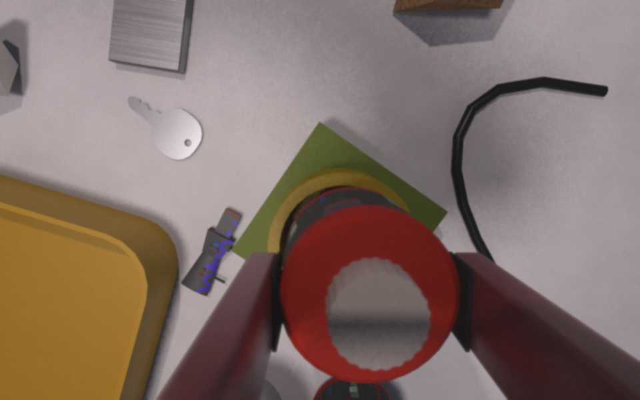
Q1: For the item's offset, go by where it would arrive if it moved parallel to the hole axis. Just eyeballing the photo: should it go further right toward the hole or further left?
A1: It should go further left.
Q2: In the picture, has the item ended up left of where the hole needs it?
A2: No
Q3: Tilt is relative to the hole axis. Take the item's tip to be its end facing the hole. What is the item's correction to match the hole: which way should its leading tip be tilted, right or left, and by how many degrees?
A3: Right, 2.2 degrees
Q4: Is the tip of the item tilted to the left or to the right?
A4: The tip is tilted to the left.
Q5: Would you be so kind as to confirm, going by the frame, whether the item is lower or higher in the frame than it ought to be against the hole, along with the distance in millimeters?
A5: Higher, 1.0 mm
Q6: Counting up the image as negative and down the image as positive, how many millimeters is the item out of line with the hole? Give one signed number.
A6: -1.0 mm
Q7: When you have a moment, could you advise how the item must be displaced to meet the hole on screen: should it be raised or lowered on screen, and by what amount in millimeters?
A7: Lowered, 1.0 mm
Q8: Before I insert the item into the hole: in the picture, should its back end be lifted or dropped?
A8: Lifted
